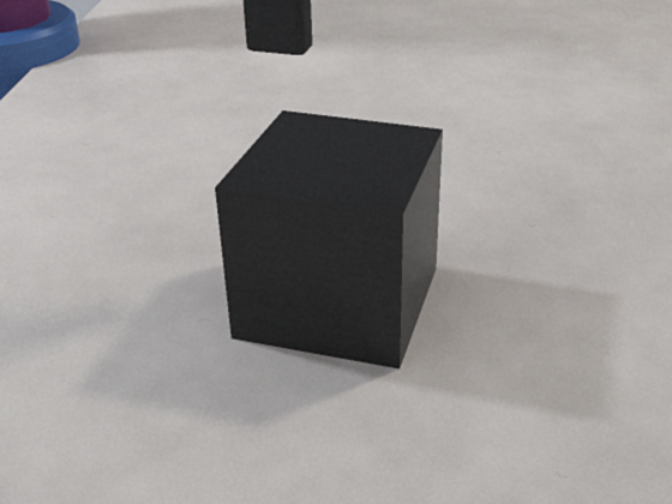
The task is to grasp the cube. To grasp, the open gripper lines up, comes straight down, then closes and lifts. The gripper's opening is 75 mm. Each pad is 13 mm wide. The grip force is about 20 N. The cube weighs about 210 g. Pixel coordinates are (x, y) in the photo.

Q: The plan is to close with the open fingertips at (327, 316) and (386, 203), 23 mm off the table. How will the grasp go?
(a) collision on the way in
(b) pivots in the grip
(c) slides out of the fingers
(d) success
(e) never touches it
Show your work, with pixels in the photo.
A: Way in: clear.
The fingers overlap it by 38 mm from their tips.
Width at the pads: 61 mm
Once gripped, the pads press on it head-on.
Weight: about 210 g
Center of mass: (338, 232), 8 mm horizontally from the middle of where it's gripped
The pads can hold that.
Answer: d
